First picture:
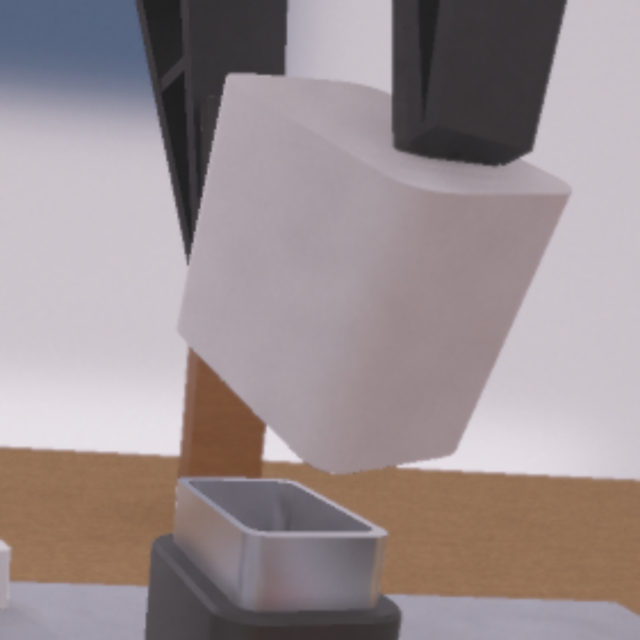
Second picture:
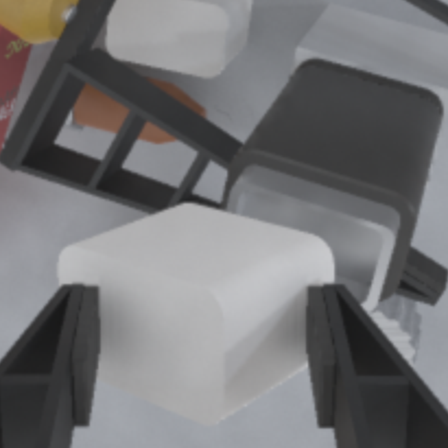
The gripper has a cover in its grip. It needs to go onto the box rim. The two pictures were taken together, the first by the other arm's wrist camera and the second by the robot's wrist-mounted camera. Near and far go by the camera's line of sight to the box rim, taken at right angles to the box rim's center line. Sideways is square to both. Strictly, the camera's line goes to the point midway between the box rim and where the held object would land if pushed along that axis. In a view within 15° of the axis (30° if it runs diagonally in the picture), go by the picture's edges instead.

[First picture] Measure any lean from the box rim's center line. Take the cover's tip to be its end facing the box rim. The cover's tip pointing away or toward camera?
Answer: away

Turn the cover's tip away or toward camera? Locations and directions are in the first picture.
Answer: toward

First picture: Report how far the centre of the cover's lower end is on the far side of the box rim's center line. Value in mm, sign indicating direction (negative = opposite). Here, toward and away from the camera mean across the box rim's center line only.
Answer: -6

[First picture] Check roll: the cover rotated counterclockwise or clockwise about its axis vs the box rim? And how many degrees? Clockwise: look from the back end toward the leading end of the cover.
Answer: Counterclockwise, 14.9°

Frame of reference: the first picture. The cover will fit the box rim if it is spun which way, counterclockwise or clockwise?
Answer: clockwise

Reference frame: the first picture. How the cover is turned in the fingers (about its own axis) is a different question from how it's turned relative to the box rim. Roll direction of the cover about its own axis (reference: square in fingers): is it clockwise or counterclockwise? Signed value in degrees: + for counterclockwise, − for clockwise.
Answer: 0.1
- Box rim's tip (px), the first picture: (273, 503)
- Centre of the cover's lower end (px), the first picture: (309, 384)
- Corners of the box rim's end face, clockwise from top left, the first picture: (173, 476), (291, 479), (396, 536), (249, 536)
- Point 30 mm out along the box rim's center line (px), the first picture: (300, 255)
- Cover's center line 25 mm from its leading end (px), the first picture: (377, 163)
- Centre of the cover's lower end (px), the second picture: (250, 276)
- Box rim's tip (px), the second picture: (303, 247)
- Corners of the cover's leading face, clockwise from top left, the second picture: (174, 198), (335, 239), (333, 363), (175, 309)
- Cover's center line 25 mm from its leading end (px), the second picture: (151, 324)
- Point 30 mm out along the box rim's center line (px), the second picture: (265, 330)
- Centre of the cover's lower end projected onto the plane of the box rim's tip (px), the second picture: (270, 237)
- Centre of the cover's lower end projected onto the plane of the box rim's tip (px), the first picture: (293, 515)
